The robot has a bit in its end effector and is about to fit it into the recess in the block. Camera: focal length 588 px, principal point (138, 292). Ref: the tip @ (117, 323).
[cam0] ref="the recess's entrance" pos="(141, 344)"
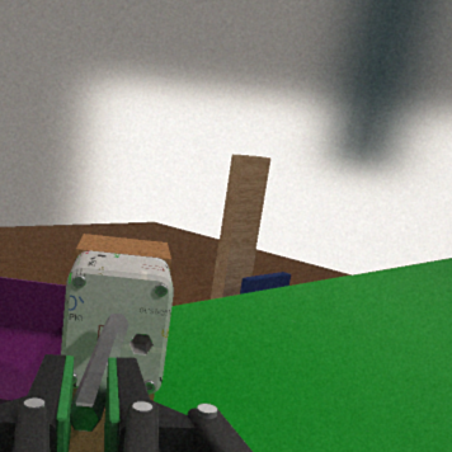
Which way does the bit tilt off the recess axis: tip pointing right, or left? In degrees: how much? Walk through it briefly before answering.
Tip at (117, 323)
50 mm back along its center line: (100, 370)
If it were straight, that would be at (111, 372)
The difference has a component of 11.7 px left
At about 3.11 px/mm, that's 11.7 / 3.11 = 3.8 mm
Its rear end leans asin(3.8 / 50) = 4° that way, so its tip points right
Answer: right, 4°

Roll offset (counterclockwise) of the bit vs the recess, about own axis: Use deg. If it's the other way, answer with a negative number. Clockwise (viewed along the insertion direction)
2

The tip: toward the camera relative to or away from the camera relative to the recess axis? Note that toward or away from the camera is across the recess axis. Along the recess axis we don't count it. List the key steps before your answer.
Tip at (117, 323), recess at (141, 344)
Gap along the axis ≈ 8.7 mm
Pushed straight in, it lands at (117, 316)
Its miss has a component of 27.0 px toward the camera
Scale that way ≈ 2.25 px/mm
Offset = 27.0 / 2.25 = 12.0 mm
Answer: toward

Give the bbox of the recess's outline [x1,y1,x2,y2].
[130, 334, 152, 354]

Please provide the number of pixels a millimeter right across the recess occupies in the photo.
2.4

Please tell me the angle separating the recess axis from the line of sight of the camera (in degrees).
21°

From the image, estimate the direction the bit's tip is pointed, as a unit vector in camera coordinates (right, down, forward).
[0.07, -0.26, 0.96]
